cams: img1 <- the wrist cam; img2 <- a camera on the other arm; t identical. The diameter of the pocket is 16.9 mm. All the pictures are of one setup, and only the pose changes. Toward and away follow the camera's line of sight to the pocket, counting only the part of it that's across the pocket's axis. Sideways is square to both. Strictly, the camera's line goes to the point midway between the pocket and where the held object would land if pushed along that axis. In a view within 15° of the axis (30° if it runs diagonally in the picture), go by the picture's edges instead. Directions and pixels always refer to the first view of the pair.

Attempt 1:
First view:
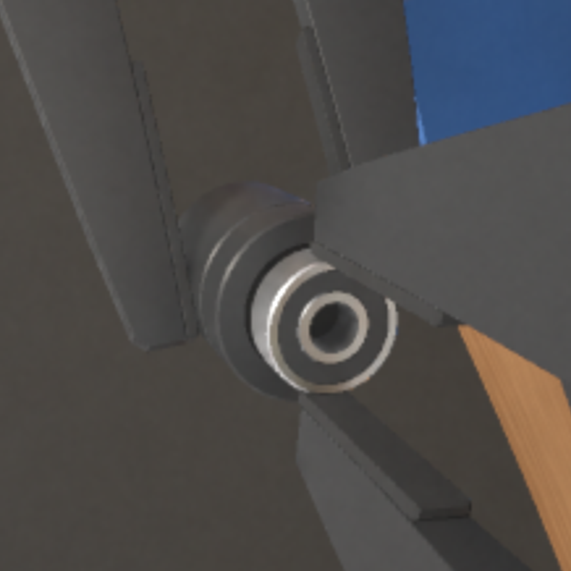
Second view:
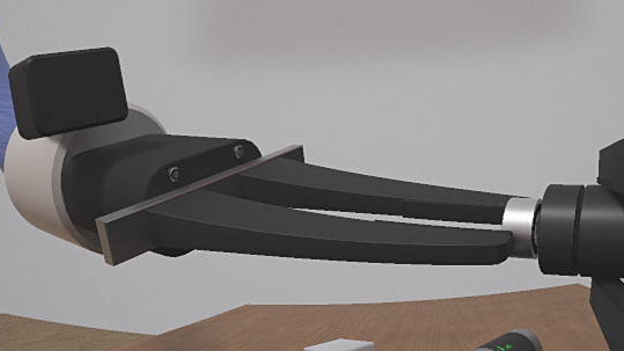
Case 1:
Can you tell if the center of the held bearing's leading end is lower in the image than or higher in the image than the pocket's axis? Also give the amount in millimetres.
0.0 mm
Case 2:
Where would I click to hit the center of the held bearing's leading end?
(314, 313)

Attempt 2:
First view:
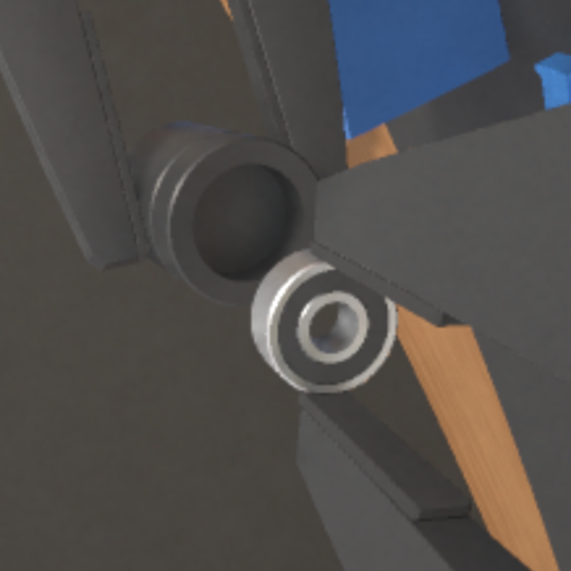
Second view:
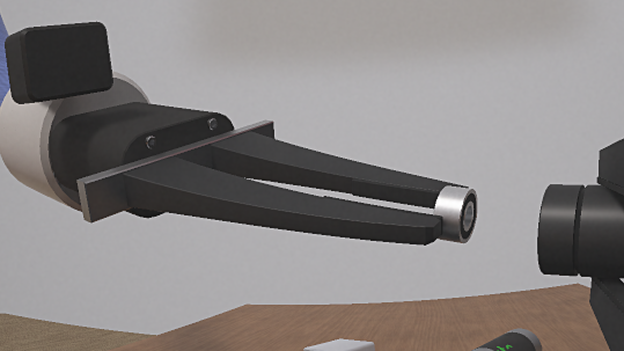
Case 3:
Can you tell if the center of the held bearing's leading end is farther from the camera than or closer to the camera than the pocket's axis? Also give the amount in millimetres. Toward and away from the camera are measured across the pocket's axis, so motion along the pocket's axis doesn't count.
4.1 mm farther
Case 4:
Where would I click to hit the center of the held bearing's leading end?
(314, 313)

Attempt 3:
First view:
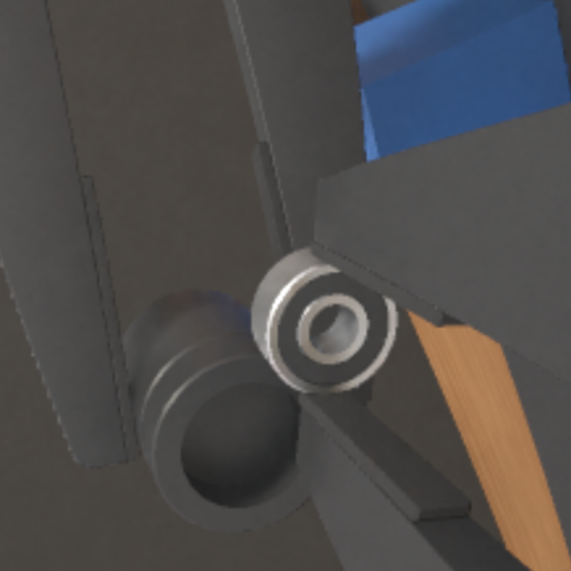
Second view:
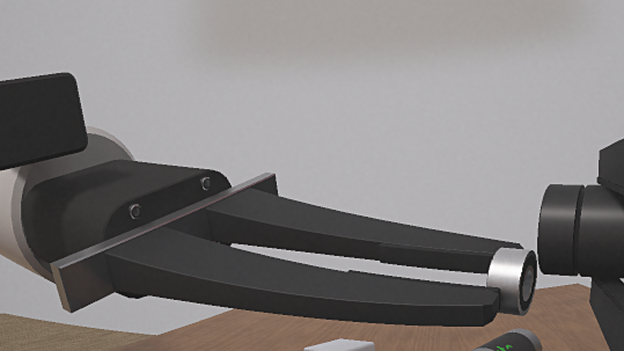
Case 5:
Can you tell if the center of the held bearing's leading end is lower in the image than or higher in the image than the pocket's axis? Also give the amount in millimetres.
17.5 mm higher
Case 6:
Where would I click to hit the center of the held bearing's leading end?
(315, 311)

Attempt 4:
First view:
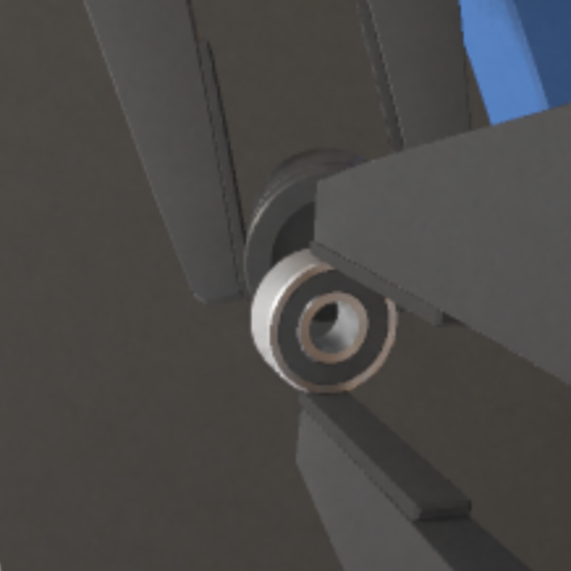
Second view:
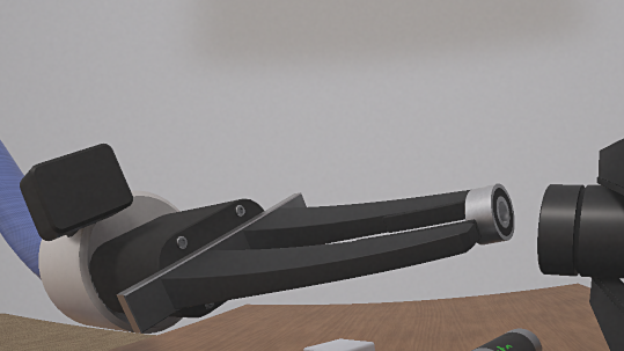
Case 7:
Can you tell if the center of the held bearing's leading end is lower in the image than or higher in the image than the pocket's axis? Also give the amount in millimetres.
4.4 mm lower
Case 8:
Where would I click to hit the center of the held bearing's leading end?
(314, 313)
